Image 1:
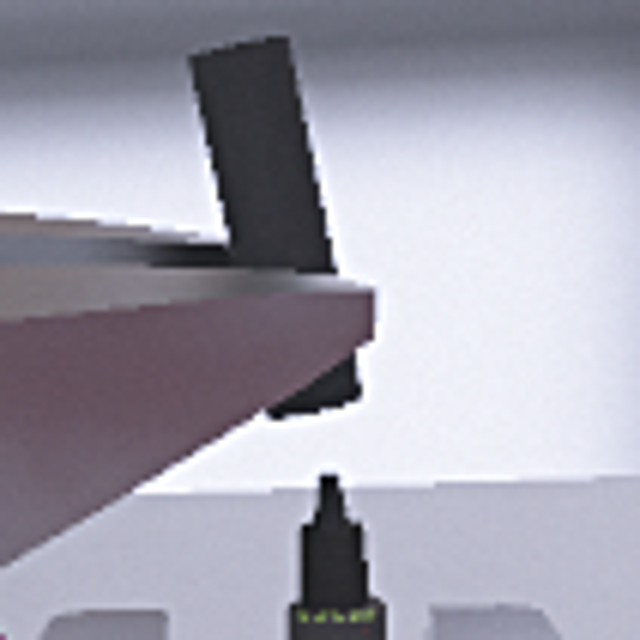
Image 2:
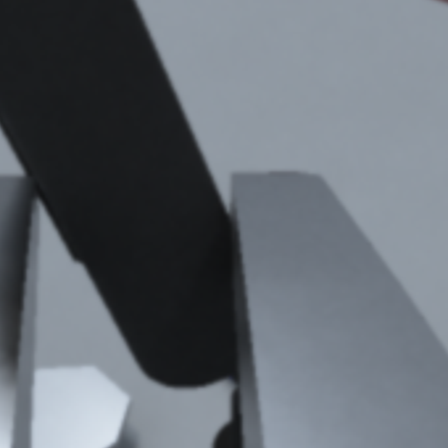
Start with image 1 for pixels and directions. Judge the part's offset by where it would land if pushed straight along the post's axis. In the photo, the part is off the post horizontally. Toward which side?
The left side
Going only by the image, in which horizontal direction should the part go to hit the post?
Rightward
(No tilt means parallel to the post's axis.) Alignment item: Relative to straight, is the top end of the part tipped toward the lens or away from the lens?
The top end is tipped 3° away from the lens.
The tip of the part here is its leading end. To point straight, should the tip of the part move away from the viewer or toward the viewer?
away
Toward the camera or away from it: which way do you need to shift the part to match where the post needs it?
Toward
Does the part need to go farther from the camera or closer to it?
Closer to the camera, by 2 mm.
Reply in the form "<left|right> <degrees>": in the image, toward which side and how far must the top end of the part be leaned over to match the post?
right 9
